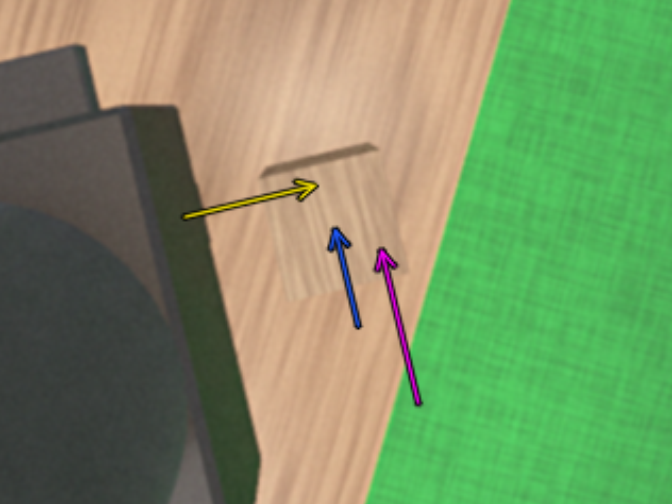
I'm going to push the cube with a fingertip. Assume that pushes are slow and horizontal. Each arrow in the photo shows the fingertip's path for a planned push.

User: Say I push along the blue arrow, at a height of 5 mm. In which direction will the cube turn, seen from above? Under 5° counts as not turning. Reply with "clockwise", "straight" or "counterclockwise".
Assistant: straight
